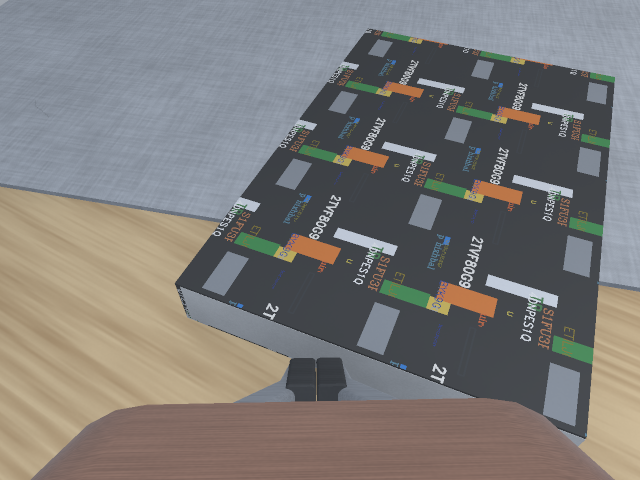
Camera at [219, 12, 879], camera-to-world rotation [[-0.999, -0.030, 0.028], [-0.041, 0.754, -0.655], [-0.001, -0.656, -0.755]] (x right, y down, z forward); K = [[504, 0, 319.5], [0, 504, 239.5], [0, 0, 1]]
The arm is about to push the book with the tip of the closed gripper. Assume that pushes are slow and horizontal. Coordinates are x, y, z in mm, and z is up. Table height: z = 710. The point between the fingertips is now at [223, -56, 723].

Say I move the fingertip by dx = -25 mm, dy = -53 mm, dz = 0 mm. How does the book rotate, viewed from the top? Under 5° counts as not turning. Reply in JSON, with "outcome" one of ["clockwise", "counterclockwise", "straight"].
{"outcome": "straight"}
